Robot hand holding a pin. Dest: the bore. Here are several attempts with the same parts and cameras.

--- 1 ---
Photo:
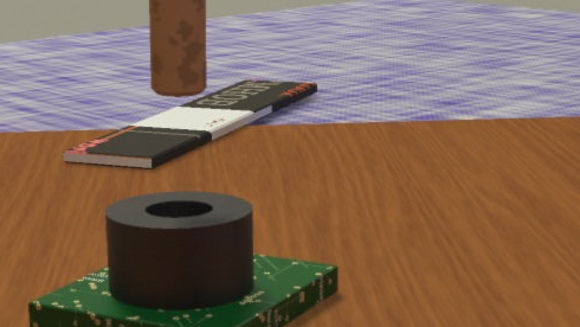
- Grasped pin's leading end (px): (178, 92)
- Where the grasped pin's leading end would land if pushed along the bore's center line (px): (182, 203)

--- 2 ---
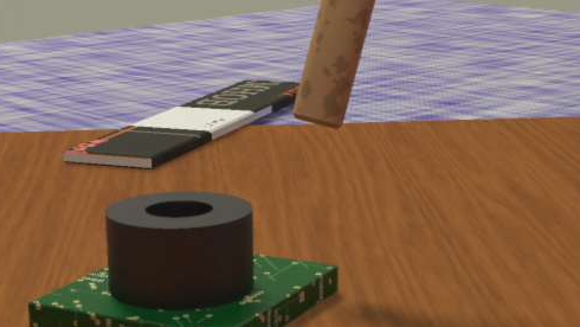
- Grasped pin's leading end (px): (316, 123)
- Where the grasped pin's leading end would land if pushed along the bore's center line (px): (316, 180)

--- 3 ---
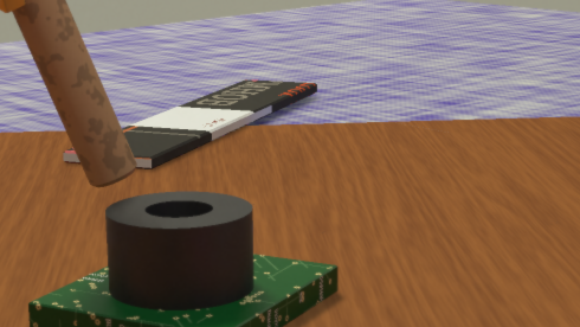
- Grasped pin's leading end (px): (115, 177)
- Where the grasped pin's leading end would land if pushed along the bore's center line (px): (115, 186)

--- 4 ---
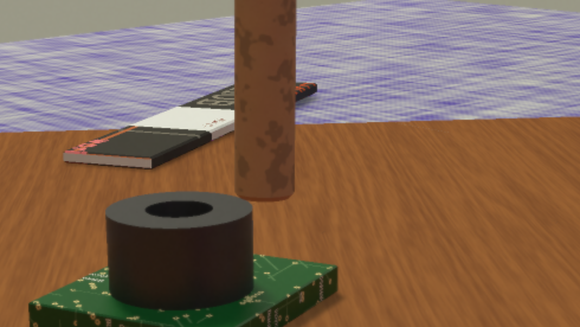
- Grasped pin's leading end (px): (264, 197)
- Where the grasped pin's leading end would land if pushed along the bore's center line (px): (265, 235)

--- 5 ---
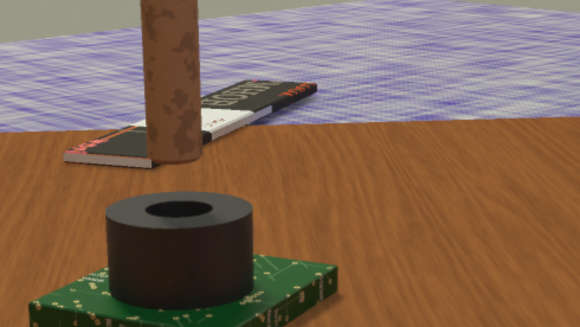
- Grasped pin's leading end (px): (175, 159)
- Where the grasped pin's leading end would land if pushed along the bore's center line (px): (176, 208)

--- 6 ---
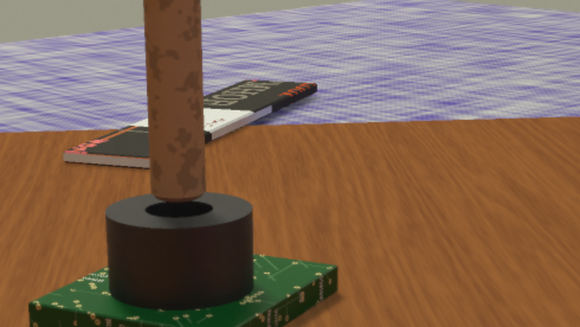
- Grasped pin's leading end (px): (178, 196)
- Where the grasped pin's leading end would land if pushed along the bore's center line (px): (178, 208)
